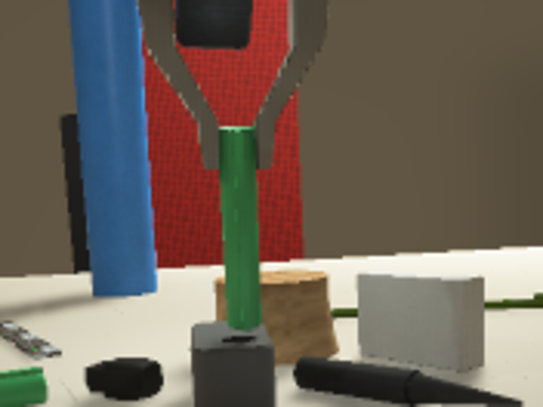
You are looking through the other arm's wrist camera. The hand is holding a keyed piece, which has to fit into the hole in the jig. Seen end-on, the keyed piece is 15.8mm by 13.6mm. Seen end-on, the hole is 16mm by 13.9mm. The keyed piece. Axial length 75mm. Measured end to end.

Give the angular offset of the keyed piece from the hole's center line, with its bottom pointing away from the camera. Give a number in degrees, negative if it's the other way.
10

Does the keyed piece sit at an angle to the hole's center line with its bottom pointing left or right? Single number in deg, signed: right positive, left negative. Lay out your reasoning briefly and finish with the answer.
Bottom at (244, 324)
50 mm back along its center line: (239, 196)
If it were straight, that would be at (237, 194)
The difference has a component of 1.3 px right
At about 2.68 px/mm, that's 1.3 / 2.68 = 0.5 mm
Its back end leans asin(0.5 / 50) = 1° that way, so its bottom points left
Answer: -1

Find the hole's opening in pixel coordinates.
(239, 339)

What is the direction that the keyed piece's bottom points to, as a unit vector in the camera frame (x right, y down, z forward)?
[0.03, 0.93, 0.36]

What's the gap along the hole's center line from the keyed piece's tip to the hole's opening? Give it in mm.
4.8 mm

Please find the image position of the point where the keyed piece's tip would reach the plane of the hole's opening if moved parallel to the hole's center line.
(245, 336)
